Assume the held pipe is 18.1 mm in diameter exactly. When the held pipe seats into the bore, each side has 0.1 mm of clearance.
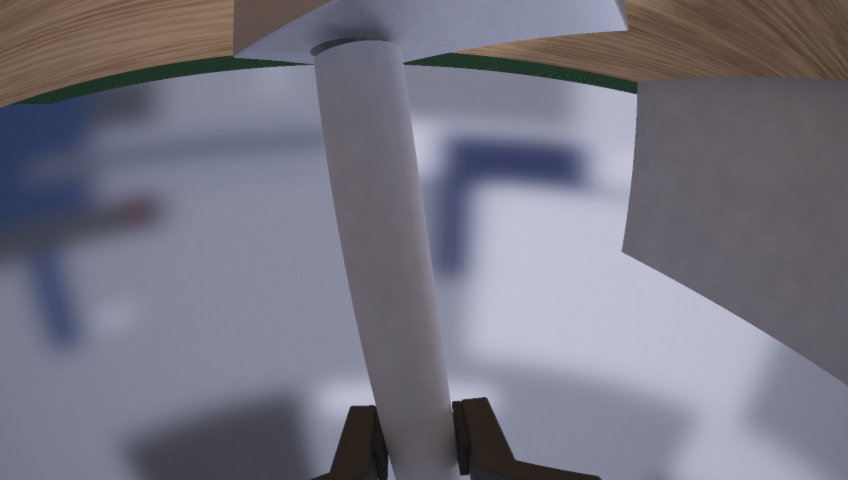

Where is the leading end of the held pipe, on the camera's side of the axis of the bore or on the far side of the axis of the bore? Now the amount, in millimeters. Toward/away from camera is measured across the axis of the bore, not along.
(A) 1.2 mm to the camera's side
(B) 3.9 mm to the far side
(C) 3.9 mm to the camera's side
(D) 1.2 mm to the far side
C
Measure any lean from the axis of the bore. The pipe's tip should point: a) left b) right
b
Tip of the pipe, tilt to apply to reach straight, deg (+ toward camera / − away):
2.6°
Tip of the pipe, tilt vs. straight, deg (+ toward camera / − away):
-2.6°
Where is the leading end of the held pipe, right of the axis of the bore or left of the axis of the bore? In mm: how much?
right, 1.1 mm
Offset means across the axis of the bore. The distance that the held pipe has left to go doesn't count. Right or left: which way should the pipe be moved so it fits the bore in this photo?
left
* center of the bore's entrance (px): (352, 49)
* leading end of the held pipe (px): (357, 55)
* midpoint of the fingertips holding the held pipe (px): (419, 419)
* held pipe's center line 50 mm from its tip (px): (392, 290)
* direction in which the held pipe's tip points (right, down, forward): [-0.14, -0.97, -0.20]
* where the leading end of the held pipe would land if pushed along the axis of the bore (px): (357, 44)
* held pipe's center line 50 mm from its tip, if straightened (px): (374, 289)
